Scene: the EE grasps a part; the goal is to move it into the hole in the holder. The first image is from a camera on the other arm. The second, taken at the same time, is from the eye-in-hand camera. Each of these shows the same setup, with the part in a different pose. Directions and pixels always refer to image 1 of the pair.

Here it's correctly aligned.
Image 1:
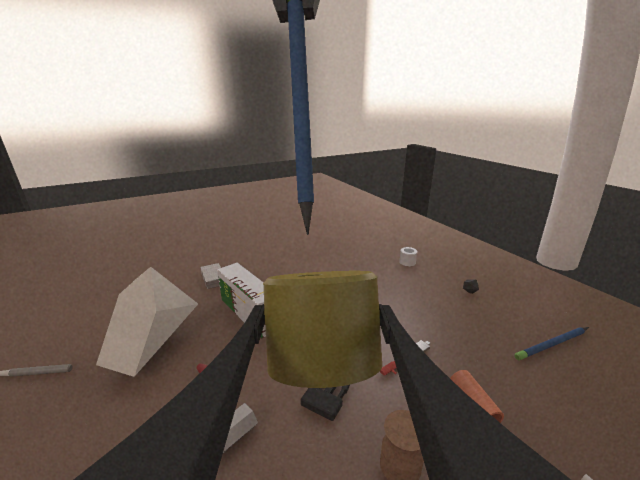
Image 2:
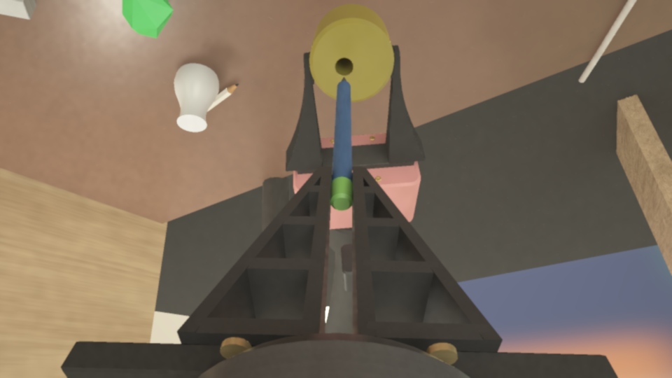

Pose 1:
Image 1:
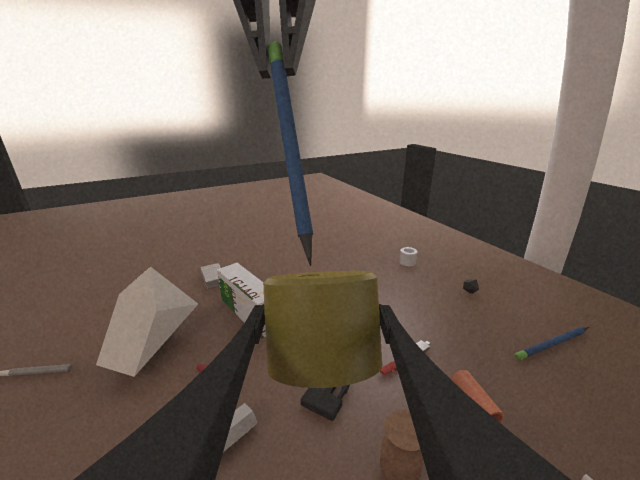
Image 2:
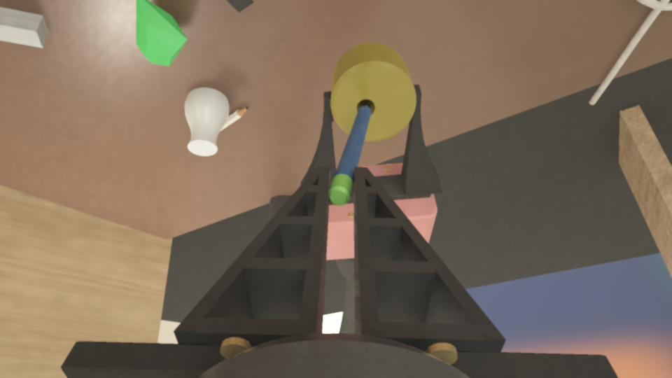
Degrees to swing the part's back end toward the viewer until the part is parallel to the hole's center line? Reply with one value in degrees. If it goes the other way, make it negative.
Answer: 9
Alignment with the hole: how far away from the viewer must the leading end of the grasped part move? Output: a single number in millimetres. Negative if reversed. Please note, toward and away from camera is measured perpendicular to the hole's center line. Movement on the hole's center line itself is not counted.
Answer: -3.1
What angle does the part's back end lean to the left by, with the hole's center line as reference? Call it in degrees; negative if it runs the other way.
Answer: 6
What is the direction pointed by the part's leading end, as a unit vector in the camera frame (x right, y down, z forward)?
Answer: [0.17, 0.97, -0.18]
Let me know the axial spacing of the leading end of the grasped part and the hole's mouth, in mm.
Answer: 4.0 mm

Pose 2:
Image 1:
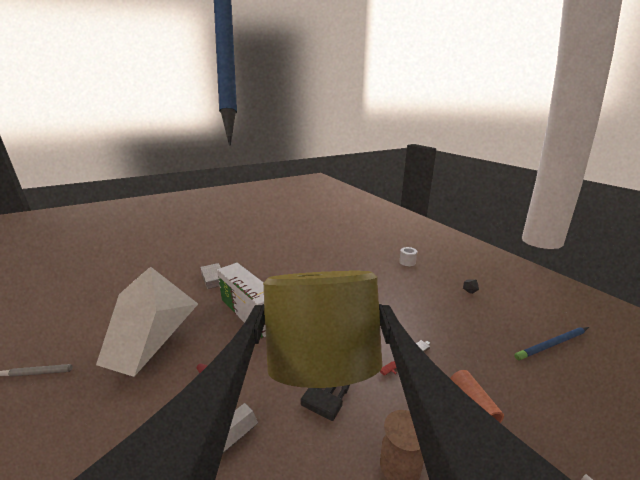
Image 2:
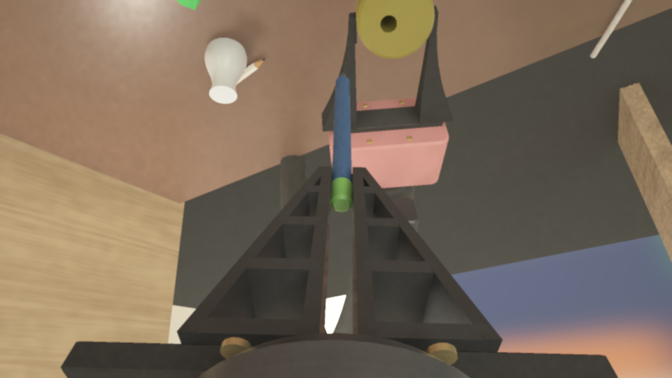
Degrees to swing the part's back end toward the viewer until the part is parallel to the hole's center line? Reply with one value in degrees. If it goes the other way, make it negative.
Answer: -1
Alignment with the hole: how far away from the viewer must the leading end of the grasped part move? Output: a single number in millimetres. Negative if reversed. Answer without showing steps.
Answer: 4.7
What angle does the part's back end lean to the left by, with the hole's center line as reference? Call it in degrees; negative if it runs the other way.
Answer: 0
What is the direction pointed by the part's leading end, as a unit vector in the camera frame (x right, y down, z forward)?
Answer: [0.05, 1.00, -0.01]
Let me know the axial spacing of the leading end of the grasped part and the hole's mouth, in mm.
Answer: 56.0 mm
